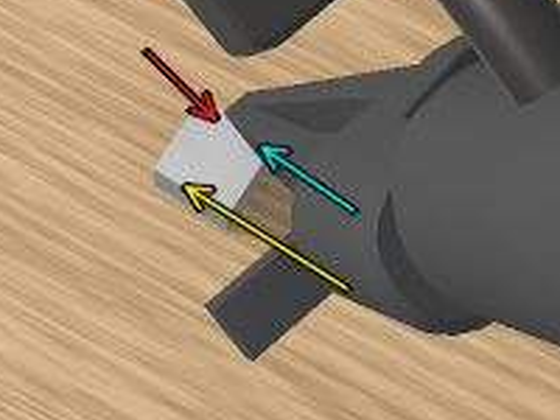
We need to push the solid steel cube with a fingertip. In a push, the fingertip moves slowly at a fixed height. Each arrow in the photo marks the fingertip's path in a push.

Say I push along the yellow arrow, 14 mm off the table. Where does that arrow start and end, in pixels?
From [347, 288] to [187, 187]

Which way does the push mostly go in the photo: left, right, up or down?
left

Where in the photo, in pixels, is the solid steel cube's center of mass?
[214, 164]

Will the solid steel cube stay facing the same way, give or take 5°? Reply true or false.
false
